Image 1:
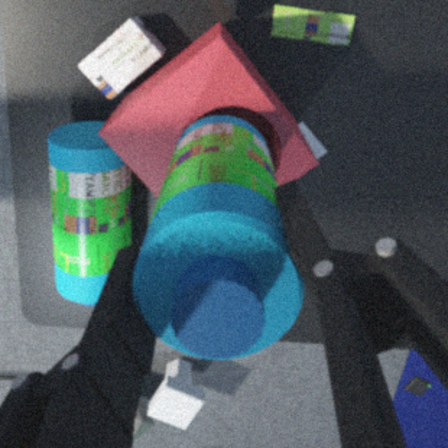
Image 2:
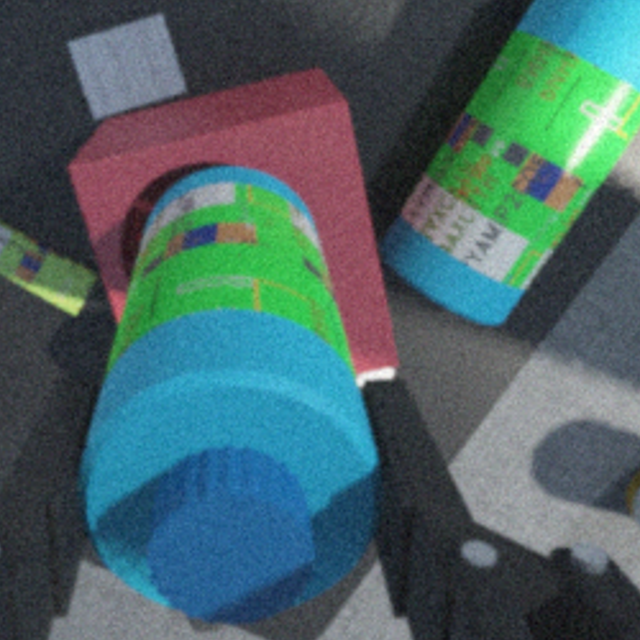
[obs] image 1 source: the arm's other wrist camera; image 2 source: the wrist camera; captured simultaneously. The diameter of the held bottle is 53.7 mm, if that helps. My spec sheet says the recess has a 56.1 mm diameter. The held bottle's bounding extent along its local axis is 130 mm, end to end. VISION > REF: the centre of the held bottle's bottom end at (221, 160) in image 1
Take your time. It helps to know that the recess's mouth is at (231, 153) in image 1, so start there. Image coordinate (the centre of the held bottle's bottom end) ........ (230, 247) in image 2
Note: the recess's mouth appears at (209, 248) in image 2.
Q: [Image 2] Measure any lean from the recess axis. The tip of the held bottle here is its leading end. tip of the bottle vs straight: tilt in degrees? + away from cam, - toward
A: -3°

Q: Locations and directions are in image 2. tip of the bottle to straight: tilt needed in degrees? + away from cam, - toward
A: +3°

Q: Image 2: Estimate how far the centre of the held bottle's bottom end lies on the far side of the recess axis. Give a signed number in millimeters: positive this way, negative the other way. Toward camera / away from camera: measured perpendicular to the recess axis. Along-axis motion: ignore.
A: -1.2
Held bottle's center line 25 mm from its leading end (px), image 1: (220, 177)
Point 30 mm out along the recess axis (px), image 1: (233, 176)
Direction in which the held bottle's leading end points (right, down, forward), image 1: [0.02, -0.28, 0.96]
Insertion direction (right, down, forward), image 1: [0.00, -0.32, 0.95]
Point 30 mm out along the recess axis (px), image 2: (206, 286)
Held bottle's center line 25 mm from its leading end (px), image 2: (230, 281)
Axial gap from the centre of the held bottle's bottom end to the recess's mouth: 1.3 mm
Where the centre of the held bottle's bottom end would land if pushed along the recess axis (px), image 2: (230, 246)
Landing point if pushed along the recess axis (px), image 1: (221, 159)

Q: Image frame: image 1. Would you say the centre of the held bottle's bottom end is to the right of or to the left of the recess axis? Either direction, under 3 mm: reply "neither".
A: Left

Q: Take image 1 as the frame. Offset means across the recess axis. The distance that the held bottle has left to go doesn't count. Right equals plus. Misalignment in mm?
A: -6.0 mm
